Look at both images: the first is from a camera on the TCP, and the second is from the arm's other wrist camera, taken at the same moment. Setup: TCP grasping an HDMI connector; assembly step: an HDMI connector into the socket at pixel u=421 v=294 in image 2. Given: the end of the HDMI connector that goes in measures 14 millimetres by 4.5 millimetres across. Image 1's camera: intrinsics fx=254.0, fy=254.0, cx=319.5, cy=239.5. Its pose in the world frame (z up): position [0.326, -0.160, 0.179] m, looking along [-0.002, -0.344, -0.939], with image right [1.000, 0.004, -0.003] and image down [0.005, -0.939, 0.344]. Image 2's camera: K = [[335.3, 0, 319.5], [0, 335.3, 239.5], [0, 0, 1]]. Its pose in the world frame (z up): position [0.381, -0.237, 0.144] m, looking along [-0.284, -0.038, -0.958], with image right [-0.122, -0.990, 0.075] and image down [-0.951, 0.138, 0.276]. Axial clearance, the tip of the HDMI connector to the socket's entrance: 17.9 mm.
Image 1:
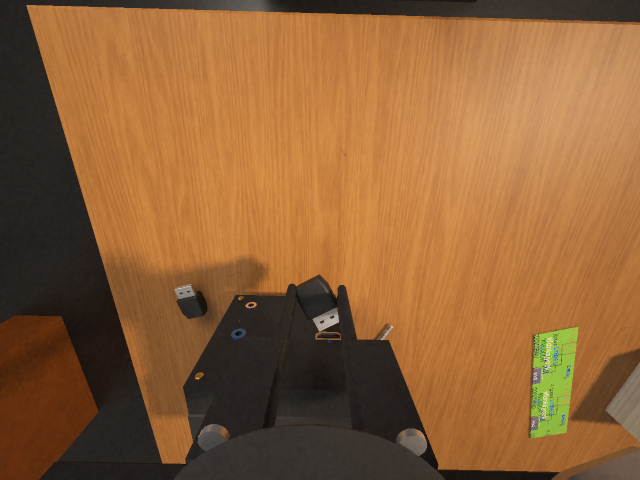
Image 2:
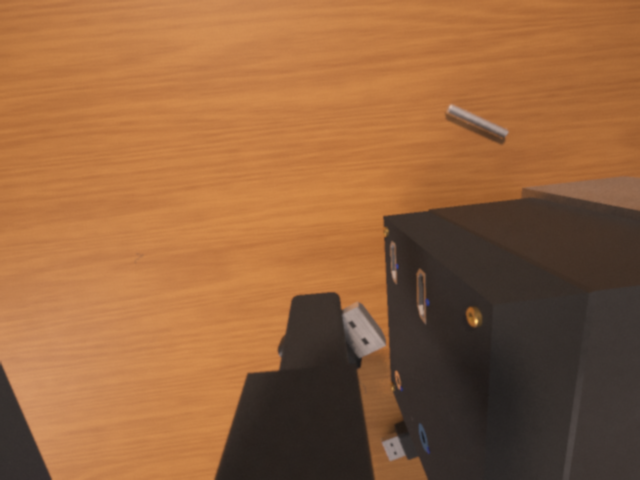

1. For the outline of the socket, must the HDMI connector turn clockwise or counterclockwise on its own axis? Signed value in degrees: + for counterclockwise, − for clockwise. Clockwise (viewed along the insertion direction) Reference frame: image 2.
0
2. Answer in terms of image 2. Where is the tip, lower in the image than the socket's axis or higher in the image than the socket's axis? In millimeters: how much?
5.7 mm lower
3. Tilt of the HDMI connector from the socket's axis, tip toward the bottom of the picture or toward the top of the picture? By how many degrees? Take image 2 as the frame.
19° up
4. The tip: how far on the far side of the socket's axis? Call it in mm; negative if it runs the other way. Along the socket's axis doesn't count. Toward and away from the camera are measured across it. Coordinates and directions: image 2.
-10.4
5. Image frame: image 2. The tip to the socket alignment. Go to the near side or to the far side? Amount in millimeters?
10.4 mm to the far side
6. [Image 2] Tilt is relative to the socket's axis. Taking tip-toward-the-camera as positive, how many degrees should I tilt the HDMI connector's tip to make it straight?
-27 degrees
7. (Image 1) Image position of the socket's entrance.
(328, 335)
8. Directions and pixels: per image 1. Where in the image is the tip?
(330, 324)
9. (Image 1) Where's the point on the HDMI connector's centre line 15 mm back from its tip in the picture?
(318, 301)
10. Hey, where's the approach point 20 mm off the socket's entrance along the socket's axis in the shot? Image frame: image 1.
(330, 308)
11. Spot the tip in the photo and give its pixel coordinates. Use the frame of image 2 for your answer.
(372, 321)
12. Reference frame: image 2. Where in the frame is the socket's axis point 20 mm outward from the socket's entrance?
(356, 302)
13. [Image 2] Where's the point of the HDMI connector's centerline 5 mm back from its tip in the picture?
(356, 329)
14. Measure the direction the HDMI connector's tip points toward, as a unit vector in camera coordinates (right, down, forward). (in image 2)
[0.80, -0.51, -0.31]
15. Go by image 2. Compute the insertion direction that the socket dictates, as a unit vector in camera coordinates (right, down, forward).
[0.99, -0.12, 0.04]
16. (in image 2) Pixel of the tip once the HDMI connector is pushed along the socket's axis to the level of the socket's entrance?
(437, 312)
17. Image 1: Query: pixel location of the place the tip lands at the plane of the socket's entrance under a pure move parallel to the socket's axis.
(329, 350)
